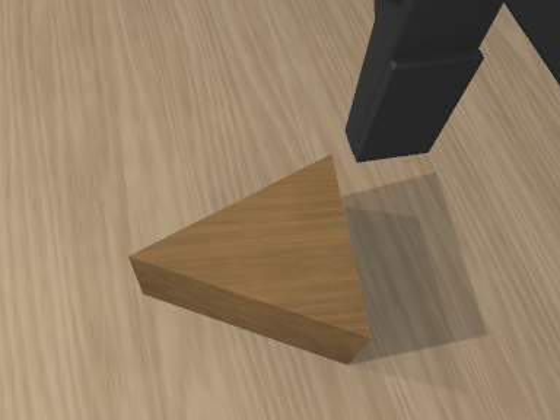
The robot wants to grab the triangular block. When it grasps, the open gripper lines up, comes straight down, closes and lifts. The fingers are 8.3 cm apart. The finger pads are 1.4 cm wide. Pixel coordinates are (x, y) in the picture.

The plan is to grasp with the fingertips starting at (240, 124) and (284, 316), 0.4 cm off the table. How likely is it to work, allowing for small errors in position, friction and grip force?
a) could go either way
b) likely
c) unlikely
c
